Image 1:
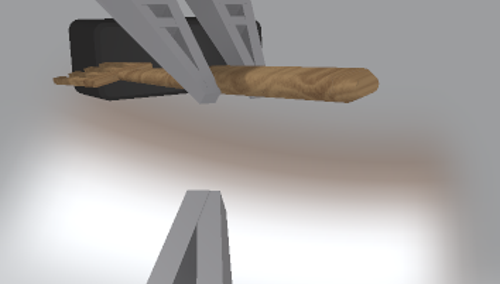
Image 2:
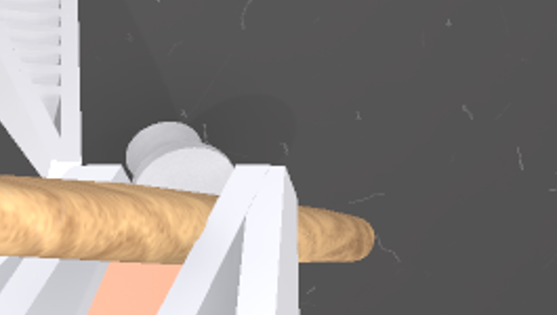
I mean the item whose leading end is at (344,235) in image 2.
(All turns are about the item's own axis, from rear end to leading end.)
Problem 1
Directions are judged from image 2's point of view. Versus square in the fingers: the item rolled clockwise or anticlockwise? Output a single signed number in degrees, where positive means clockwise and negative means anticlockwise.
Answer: 14
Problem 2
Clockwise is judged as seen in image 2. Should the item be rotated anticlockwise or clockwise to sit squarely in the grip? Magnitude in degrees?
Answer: Anticlockwise, 14°
